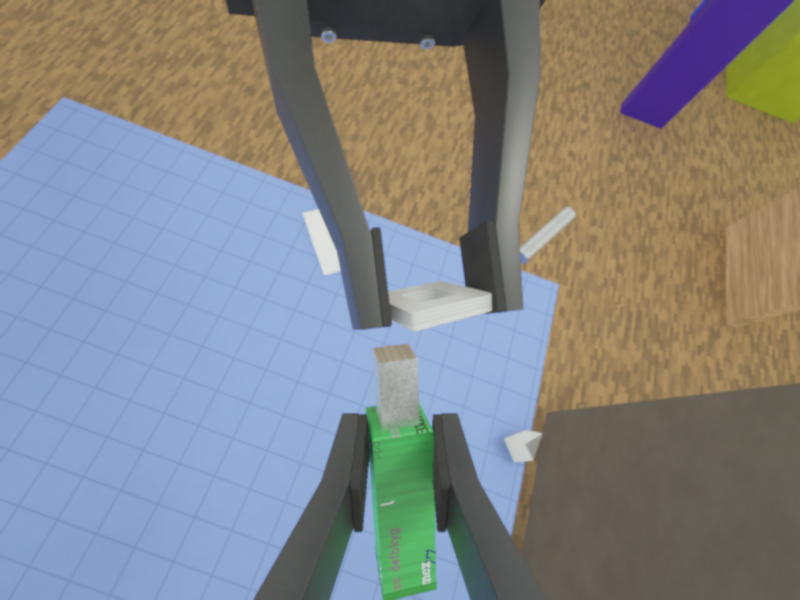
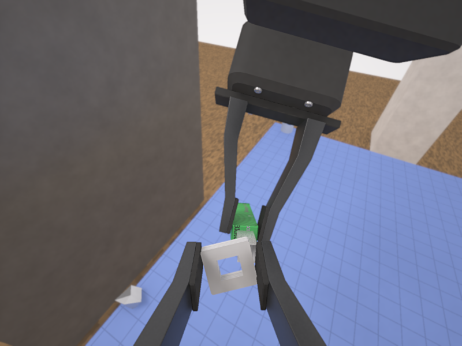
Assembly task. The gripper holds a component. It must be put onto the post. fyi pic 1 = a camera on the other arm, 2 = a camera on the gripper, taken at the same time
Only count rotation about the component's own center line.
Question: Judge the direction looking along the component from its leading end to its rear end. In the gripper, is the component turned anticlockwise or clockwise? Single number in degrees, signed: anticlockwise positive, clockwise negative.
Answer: -12.3
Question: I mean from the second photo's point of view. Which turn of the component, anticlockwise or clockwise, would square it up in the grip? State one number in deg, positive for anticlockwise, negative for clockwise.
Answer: -12.3
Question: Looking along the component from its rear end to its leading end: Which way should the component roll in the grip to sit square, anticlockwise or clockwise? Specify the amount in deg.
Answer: Clockwise, 12.3°
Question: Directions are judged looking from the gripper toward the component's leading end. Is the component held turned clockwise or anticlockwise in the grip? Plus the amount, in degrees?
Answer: Anticlockwise, 12.3°
